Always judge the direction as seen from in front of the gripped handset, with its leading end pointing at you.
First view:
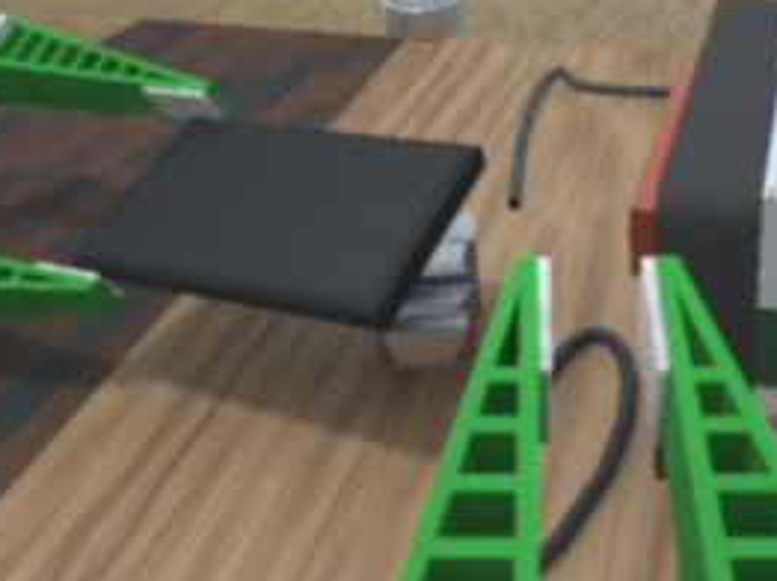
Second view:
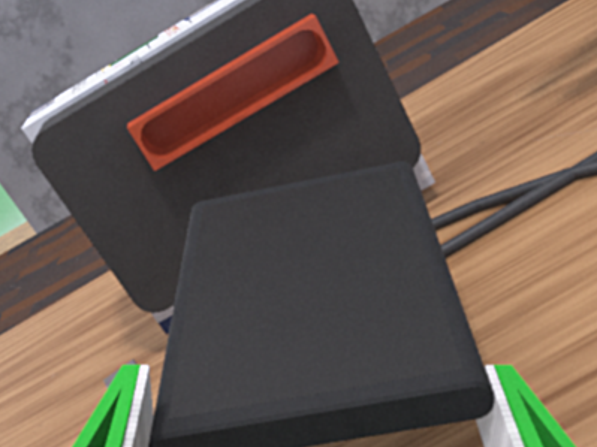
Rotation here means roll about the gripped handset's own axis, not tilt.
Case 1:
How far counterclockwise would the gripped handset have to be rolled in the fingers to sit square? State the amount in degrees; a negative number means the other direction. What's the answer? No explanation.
12
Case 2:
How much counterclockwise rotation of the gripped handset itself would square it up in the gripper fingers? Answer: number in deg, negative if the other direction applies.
12
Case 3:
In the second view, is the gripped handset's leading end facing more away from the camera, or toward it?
away
